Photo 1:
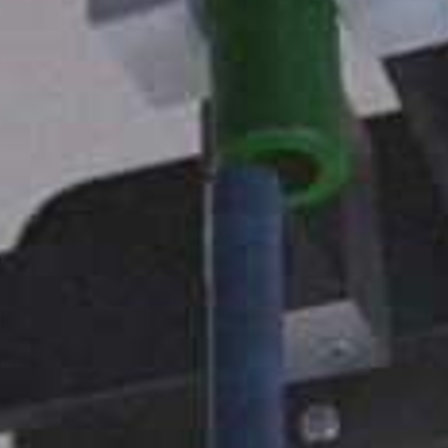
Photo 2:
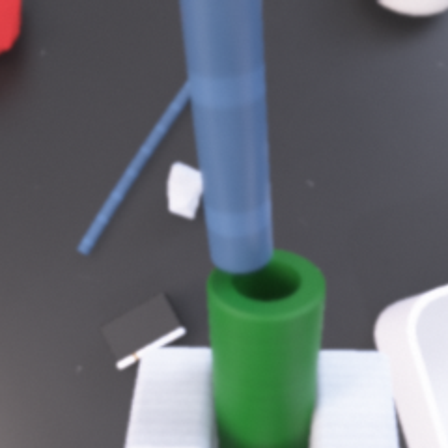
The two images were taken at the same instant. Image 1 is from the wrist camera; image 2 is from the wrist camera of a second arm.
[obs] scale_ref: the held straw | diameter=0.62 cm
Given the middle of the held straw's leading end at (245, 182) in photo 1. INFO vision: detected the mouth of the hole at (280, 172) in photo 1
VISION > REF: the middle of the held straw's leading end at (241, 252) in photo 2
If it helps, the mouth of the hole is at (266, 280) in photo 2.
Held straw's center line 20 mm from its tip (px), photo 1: (246, 390)
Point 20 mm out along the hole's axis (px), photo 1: (289, 366)
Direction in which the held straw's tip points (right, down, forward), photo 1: [0.03, -0.91, 0.41]
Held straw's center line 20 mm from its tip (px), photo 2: (226, 71)
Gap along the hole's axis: 1.8 mm
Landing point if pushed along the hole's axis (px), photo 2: (241, 267)
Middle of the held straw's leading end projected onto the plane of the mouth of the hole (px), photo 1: (244, 165)

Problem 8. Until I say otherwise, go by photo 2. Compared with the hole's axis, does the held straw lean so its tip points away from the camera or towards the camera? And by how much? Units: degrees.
Away, 5 deg

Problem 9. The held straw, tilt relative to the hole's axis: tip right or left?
Right

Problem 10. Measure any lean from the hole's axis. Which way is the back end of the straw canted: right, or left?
It's canted left.

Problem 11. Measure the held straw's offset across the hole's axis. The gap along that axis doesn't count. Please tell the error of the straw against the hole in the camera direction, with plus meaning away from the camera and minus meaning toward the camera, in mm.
+2.2 mm

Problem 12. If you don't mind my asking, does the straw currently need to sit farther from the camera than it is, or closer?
closer

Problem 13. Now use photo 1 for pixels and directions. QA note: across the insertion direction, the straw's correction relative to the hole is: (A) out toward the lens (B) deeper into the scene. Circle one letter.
B

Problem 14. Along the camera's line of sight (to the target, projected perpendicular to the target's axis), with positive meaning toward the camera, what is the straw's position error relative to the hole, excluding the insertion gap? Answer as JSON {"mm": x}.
{"mm": 1.3}

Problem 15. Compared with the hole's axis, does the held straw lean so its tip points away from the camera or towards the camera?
Towards

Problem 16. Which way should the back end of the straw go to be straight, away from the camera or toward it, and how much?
Toward the camera, 6 degrees.
